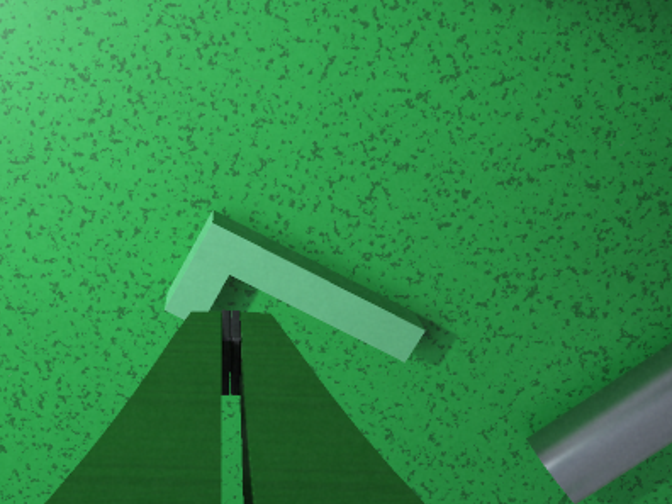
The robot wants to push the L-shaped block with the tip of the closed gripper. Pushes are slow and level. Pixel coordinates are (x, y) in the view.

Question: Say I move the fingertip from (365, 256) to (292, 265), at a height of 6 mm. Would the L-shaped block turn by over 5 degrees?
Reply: No
